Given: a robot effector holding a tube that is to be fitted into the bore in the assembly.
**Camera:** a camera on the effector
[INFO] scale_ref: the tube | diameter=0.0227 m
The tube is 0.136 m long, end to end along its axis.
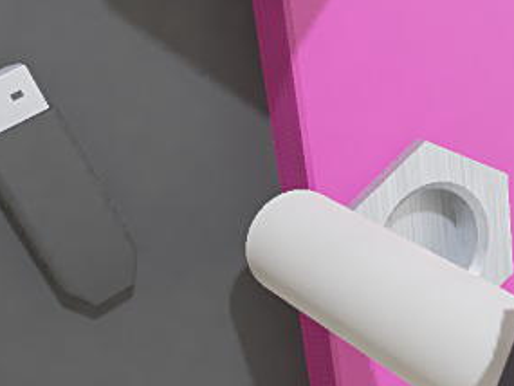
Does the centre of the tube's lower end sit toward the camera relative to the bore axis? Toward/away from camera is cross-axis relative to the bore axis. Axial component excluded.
Yes
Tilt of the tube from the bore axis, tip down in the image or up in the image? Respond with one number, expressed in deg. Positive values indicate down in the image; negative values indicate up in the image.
-2
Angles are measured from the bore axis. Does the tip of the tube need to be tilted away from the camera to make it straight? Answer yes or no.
yes
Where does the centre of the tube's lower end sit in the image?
[296, 242]
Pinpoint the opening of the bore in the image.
[435, 247]
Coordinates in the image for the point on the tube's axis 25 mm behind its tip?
[359, 279]
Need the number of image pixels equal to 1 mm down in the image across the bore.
4.3
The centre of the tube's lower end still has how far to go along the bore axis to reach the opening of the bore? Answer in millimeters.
2 mm
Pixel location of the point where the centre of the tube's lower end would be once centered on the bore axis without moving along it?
[440, 249]
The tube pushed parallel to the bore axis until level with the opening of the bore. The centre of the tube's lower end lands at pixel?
[291, 239]
